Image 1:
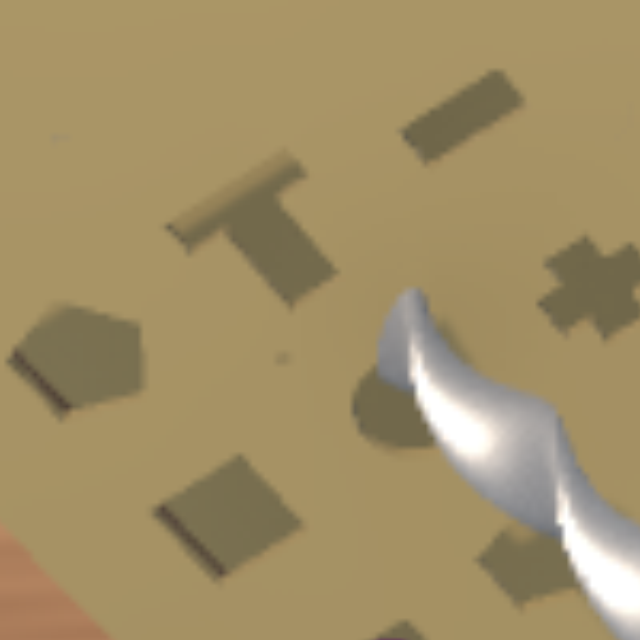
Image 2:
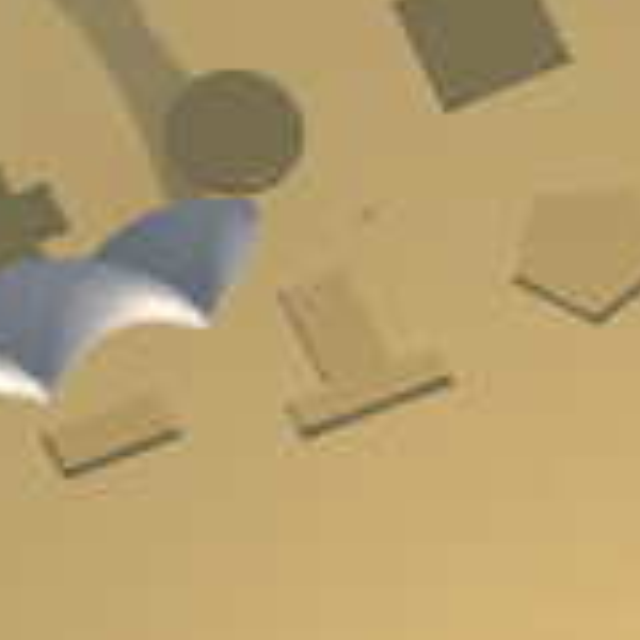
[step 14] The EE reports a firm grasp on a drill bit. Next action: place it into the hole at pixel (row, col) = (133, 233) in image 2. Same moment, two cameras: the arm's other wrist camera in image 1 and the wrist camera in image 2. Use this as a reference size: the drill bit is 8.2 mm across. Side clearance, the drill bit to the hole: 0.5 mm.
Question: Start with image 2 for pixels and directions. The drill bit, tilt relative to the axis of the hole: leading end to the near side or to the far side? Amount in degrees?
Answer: far side, 14°
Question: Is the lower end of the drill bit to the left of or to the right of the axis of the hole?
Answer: left
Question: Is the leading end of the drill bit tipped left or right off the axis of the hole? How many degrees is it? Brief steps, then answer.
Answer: Leading end at x=224, y=251
20 mm back along its center line: x=78, y=312
If it were straight, that would be at x=232, y=395
The difference has a component of 149.1 px left
At about 16.63 px/mm, that's 149.1 / 16.63 = 9.0 mm
Its tail end leans asin(9.0 / 20) = 27° that way, so its leading end points right
Answer: right, 27°
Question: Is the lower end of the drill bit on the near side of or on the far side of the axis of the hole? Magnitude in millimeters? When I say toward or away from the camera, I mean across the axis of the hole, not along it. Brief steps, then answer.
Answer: Image 2: leading end at x=224, y=251, hole at x=233, y=133
Image 1: leading end at x=401, y=335, hole at x=413, y=406
Let g be the gap along the axis, d the offset away from image 2's camera, and s the offset to the right in image 2
s ≈ -1.0 mm
In image 2 it looks 7.8 mm out along the axis: 0.4 g + 0.92 d + 0.01 s = 7.8
In image 1 it looks -5.4 mm out along the axis: 0.46 g - 0.85 d + 0.24 s = -5.4
Solving: g = 2.5 mm, d = 7.4 mm
Answer: far side, 7.4 mm
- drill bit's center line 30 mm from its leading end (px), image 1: x=613, y=546
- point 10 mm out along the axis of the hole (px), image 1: x=410, y=469
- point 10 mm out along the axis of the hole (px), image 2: x=237, y=196
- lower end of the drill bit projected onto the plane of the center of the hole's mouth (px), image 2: x=223, y=234
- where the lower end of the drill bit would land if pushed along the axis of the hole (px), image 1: x=402, y=320
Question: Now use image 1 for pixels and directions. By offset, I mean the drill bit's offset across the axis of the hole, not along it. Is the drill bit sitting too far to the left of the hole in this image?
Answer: Yes
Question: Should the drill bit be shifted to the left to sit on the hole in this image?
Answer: No
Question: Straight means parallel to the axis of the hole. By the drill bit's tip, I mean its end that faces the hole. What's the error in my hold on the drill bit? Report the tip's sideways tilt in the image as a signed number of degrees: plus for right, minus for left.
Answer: -30°
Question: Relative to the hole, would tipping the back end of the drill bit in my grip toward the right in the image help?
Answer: No
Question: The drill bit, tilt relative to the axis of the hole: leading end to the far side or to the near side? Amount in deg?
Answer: near side, 6°
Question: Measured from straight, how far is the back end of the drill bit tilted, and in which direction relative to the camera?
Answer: 6°, away from the camera
